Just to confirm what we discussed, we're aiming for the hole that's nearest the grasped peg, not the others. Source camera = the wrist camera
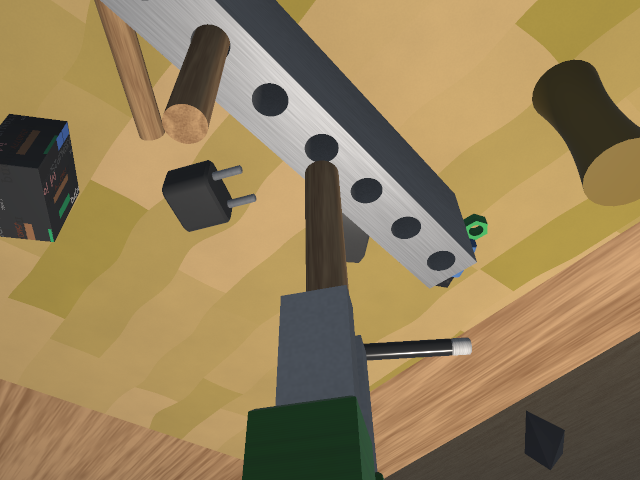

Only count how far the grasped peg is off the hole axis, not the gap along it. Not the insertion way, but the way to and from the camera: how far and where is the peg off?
3.4 mm too close to the camera
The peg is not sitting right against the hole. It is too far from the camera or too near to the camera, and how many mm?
Too near to the camera, by 3.4 mm.
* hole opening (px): (321, 148)
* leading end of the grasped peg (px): (321, 174)
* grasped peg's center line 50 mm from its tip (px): (326, 276)
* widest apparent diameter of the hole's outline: 34 px
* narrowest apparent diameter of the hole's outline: 29 px
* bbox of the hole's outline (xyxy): [304, 133, 338, 162]
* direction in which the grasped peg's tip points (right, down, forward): [-0.03, -0.69, 0.72]
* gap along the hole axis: 22.1 mm
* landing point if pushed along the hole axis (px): (320, 141)
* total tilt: 1°
